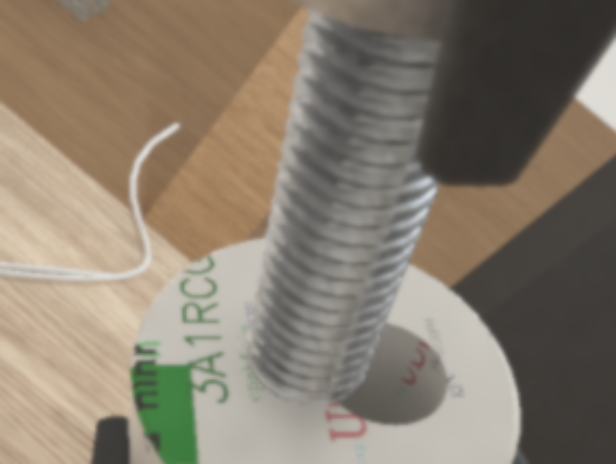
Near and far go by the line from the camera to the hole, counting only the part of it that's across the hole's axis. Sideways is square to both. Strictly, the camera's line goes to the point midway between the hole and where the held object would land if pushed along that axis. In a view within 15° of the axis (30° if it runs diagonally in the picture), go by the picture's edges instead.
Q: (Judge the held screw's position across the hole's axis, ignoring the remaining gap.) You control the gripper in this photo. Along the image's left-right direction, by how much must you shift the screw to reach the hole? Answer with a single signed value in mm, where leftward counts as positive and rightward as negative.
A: -9.7 mm
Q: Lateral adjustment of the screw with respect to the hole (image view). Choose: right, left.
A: Right
